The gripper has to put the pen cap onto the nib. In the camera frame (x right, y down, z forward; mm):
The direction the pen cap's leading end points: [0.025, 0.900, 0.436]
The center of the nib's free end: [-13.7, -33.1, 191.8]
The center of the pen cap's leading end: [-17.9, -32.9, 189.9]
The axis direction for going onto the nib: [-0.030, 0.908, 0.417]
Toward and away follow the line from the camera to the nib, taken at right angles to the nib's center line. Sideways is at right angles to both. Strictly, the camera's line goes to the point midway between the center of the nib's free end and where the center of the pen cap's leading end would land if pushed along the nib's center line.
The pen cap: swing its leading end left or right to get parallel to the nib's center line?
Left
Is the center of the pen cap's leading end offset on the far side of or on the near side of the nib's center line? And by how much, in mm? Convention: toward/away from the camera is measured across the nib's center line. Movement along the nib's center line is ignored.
Near side, 1.5 mm
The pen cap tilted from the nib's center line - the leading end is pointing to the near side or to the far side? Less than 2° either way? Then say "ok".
ok
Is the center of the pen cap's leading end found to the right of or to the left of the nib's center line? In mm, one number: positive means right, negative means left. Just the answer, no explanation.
-4.4
